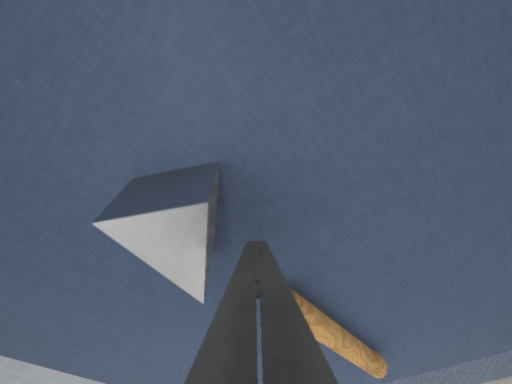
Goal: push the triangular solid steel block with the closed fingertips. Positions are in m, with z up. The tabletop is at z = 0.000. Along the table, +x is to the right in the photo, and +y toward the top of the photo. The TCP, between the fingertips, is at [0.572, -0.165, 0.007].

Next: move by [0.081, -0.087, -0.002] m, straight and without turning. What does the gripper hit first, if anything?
Nothing

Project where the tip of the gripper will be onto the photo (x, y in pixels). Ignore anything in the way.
[348, 310]

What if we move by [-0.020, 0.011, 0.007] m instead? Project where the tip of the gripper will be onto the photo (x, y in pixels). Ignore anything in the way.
[222, 238]

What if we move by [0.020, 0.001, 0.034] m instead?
[297, 290]

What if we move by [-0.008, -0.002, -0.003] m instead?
[244, 241]

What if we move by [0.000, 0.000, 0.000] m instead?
[256, 242]

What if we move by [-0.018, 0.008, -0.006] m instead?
[228, 227]
